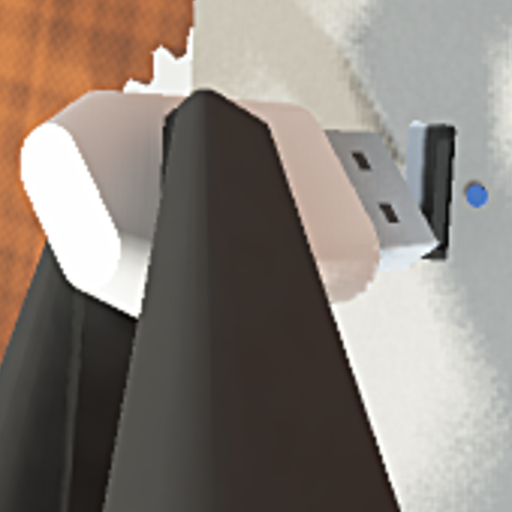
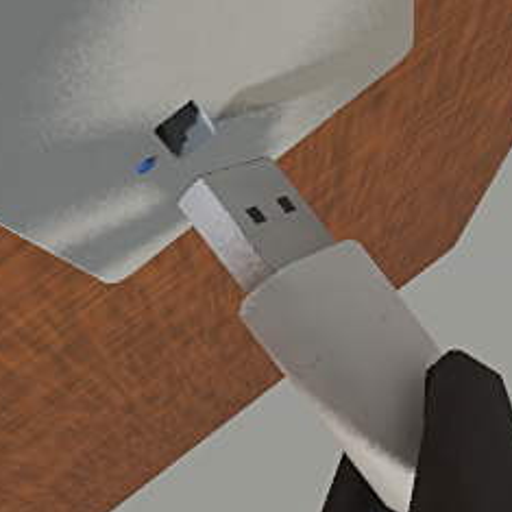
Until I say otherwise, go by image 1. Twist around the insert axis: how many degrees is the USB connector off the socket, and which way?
37°, counterclockwise

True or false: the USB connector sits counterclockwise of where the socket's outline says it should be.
True.

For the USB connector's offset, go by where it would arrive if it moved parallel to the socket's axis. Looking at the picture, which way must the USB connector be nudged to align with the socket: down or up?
Up

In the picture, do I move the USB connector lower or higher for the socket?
Move it higher in the picture.
